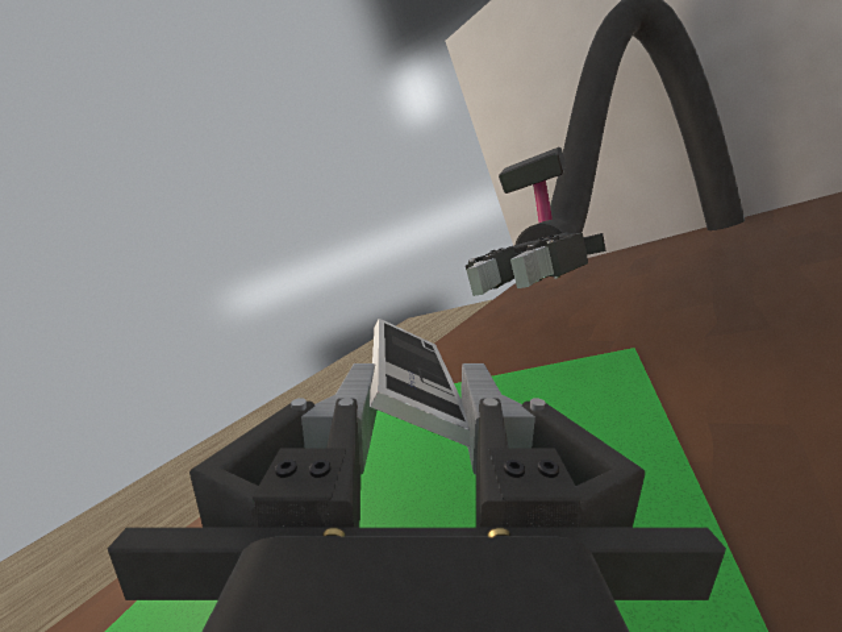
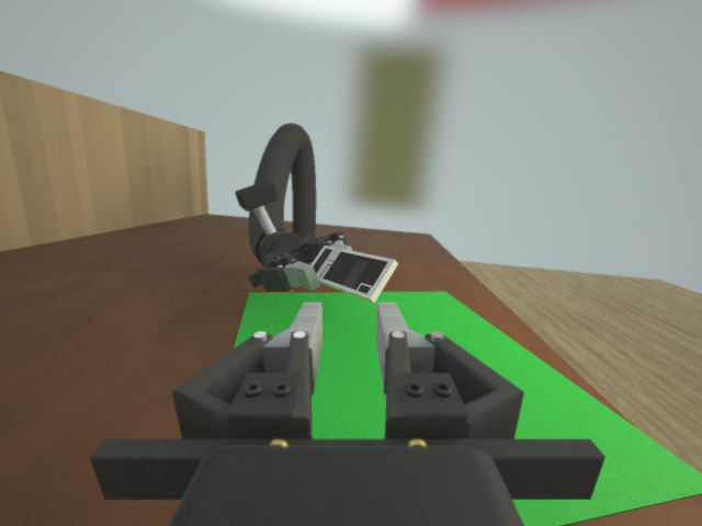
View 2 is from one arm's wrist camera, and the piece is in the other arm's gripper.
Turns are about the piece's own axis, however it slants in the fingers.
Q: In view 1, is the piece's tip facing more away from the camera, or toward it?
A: Away
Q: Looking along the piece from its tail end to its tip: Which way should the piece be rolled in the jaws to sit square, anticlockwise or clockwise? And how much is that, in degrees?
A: 27° anticlockwise
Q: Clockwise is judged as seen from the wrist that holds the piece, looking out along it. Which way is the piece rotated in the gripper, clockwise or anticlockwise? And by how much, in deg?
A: 27° clockwise
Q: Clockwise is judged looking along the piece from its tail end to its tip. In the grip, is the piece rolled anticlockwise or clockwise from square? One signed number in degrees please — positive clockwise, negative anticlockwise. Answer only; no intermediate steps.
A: 27
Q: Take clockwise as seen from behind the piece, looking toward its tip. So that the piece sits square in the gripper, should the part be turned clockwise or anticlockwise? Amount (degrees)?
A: 27° anticlockwise
